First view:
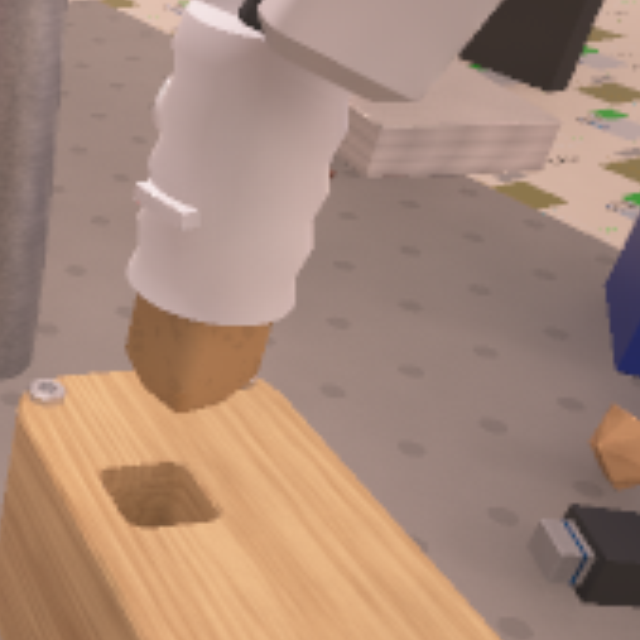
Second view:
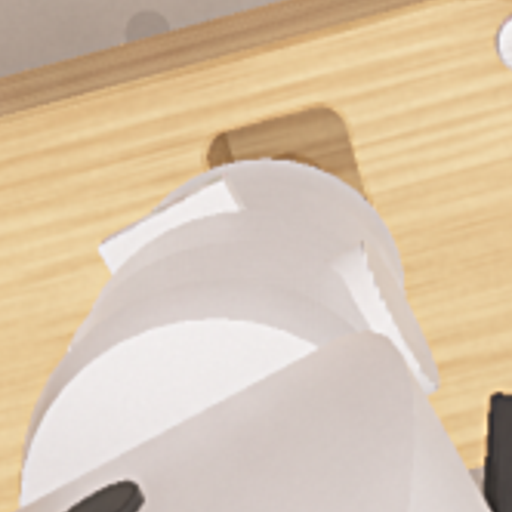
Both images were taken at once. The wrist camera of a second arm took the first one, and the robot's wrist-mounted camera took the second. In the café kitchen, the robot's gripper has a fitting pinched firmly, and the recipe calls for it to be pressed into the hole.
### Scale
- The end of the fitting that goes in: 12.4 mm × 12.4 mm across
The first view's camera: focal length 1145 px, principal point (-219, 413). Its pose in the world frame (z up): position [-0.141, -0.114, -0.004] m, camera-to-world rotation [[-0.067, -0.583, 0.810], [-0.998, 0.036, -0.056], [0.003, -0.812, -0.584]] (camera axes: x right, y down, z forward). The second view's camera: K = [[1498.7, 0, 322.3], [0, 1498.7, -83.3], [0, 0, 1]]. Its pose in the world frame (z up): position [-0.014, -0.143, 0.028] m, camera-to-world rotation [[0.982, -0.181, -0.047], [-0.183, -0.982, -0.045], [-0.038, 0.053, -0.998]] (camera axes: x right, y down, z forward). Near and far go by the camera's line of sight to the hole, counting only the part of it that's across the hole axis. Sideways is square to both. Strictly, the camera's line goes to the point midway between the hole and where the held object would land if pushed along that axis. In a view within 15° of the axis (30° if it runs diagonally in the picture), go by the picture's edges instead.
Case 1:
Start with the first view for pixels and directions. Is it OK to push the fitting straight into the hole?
Not yet. Turn the fitting 14 deg clockwise, as seen from its rear end. Then slide it straight in.
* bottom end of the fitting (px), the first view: (182, 392)
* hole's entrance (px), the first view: (157, 491)
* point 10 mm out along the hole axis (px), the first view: (173, 430)
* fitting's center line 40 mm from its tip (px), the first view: (261, 75)
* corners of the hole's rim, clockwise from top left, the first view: (94, 466), (182, 457), (224, 517), (131, 527)
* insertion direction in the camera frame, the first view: [0.00, 0.81, 0.58]
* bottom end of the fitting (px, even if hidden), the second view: (275, 237)
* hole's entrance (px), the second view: (288, 189)
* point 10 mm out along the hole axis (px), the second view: (281, 218)
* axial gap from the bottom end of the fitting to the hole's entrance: 0.016 m
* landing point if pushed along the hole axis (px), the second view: (288, 188)
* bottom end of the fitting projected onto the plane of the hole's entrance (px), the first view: (157, 491)
